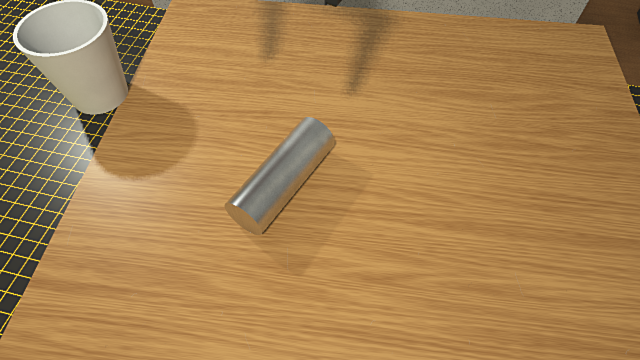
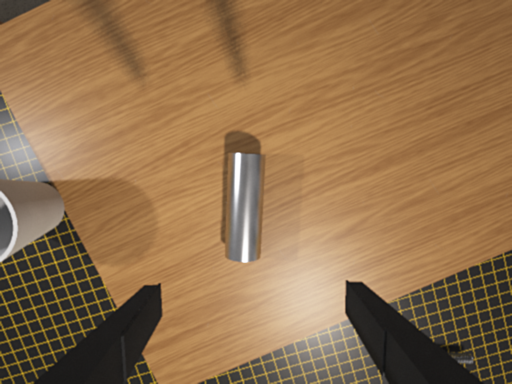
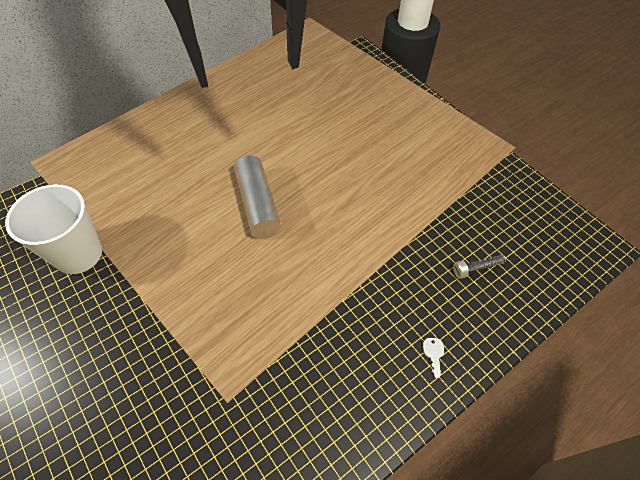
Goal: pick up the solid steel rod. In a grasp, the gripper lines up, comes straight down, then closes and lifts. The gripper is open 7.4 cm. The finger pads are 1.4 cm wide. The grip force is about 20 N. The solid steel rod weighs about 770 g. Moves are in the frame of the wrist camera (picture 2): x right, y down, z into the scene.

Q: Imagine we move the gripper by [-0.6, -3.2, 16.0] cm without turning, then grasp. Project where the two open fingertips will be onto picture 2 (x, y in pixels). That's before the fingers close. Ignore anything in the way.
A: [208, 204] and [288, 203]

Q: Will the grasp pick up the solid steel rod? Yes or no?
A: No
